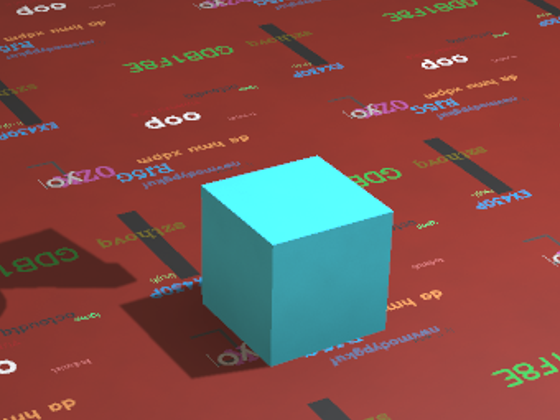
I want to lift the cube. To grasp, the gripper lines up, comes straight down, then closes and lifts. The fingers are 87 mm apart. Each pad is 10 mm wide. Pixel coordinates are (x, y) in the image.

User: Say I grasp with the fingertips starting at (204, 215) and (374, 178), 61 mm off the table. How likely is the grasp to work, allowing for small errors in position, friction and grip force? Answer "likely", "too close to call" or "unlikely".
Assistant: too close to call
